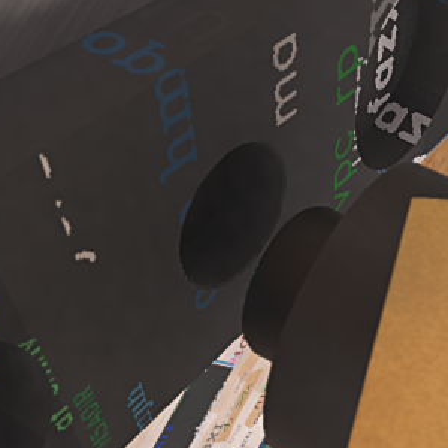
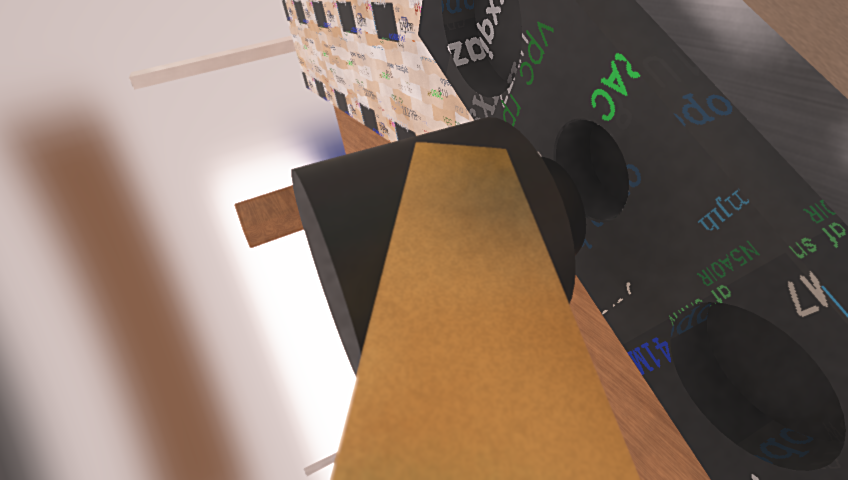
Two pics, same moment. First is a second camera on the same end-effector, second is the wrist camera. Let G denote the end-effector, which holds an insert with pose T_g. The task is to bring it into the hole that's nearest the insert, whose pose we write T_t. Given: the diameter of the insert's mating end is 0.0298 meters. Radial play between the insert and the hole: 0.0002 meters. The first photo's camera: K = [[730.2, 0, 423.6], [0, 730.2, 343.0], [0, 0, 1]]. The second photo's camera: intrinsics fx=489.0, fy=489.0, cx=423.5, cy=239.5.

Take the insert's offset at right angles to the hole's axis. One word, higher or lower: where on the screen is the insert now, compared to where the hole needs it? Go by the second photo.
lower

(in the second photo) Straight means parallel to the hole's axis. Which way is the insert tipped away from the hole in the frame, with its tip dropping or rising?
dropping

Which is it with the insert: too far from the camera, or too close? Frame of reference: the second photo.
Too close to the camera, 3 mm.
